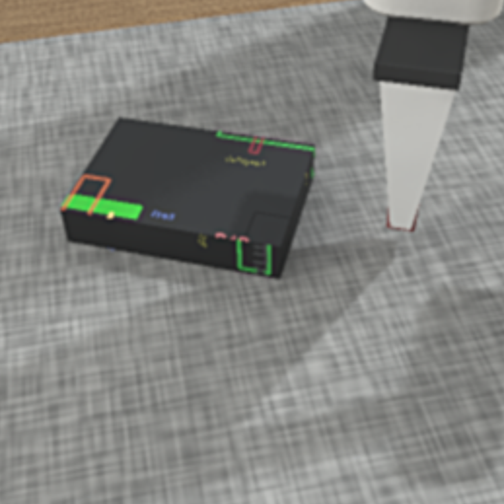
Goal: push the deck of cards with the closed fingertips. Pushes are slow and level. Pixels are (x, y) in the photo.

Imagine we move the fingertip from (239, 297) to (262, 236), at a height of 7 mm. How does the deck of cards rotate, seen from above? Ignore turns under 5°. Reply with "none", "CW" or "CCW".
CCW
